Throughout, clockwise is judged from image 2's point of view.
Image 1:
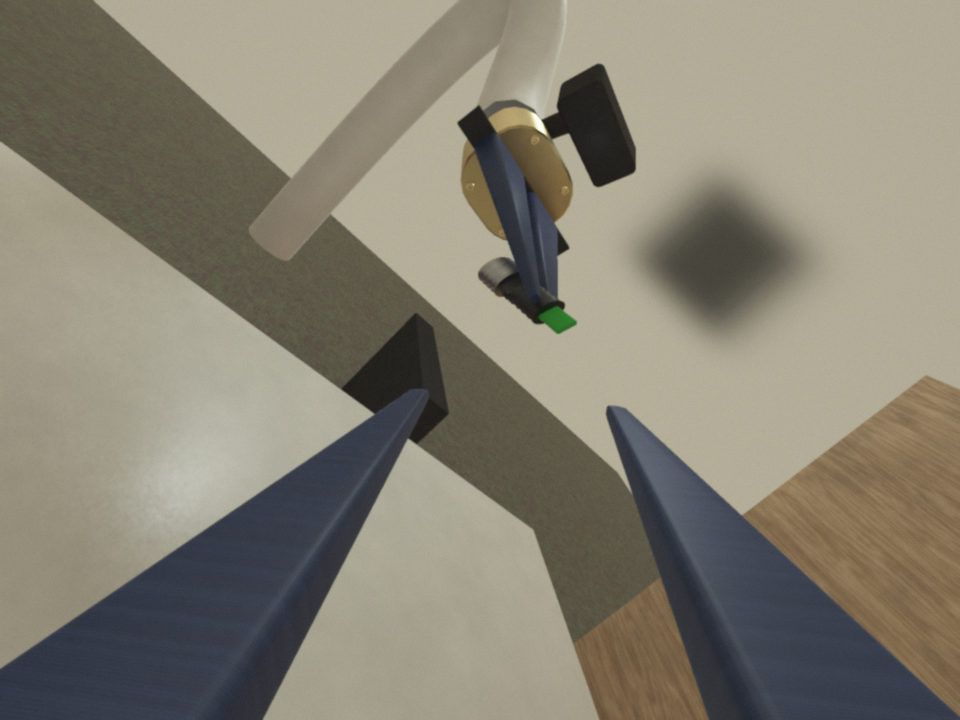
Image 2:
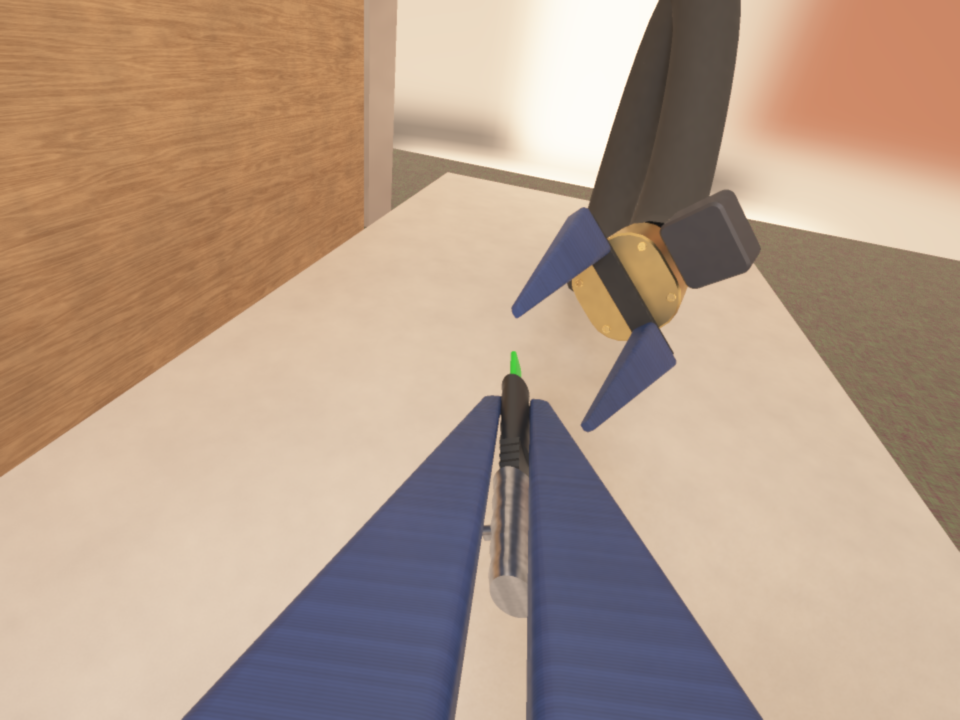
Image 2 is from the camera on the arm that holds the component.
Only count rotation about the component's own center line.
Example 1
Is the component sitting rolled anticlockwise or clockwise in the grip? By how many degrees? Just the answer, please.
16° anticlockwise
